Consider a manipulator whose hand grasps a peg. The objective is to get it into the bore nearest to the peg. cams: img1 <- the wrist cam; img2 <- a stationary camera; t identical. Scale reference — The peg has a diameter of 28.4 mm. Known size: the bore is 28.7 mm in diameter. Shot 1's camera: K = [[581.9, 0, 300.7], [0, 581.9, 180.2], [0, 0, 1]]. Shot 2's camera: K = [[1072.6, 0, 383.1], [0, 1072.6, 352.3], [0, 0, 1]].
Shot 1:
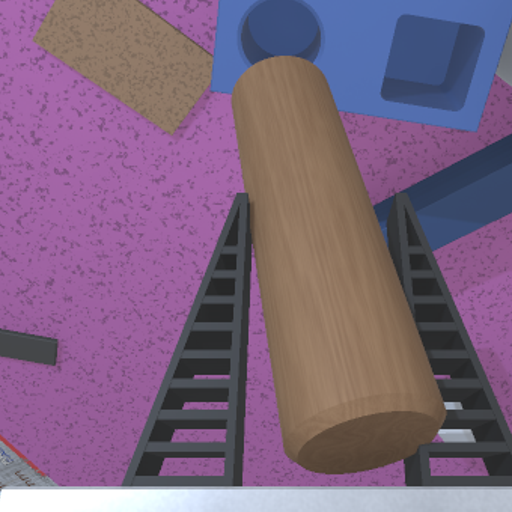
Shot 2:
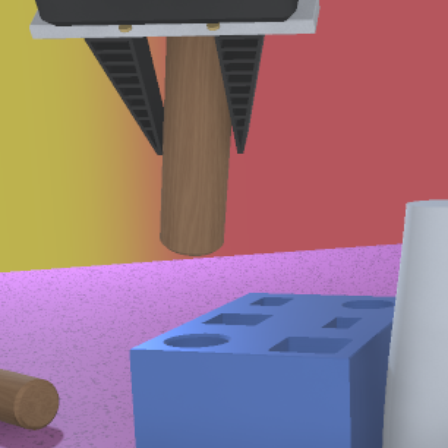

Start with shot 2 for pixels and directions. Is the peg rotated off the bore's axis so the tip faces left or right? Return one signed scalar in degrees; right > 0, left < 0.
-5
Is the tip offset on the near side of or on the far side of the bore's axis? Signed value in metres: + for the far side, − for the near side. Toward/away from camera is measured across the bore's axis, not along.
-0.0054
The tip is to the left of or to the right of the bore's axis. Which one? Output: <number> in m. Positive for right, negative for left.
-0.0004
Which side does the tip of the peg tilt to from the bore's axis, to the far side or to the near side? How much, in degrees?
Far side, 20 deg
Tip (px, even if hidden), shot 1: (279, 94)
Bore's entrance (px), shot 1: (281, 40)
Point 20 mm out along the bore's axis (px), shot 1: (279, 54)
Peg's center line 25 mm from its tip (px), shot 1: (294, 151)
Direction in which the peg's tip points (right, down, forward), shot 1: [-0.17, -0.69, 0.70]
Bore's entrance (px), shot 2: (197, 340)
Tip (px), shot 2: (191, 243)
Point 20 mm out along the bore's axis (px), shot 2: (195, 297)
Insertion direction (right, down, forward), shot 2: [0.01, 0.97, 0.22]
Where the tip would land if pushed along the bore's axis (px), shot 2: (197, 342)
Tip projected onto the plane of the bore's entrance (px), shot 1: (284, 55)
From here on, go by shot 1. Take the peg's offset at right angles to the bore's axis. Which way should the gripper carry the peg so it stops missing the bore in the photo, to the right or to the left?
It should carry it to the left.
